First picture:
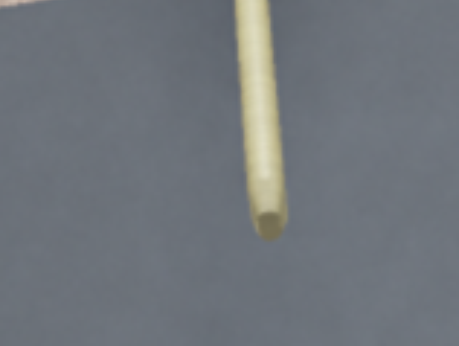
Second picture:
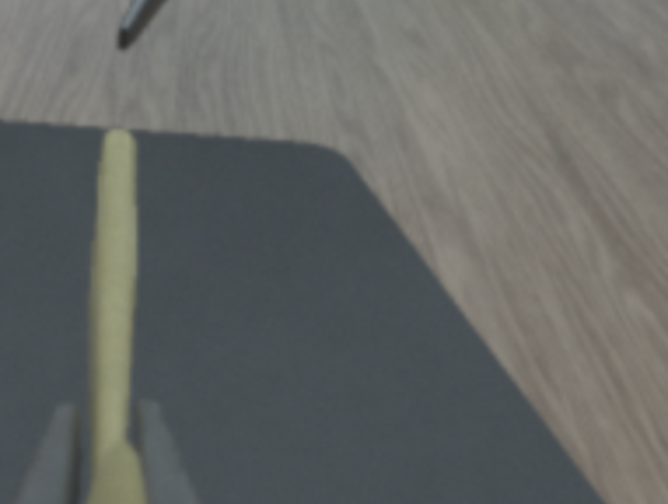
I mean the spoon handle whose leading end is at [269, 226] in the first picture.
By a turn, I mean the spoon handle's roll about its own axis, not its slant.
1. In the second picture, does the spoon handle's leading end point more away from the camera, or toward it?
Away
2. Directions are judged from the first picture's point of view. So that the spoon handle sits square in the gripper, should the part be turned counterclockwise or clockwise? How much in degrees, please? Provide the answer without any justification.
Clockwise, 9°
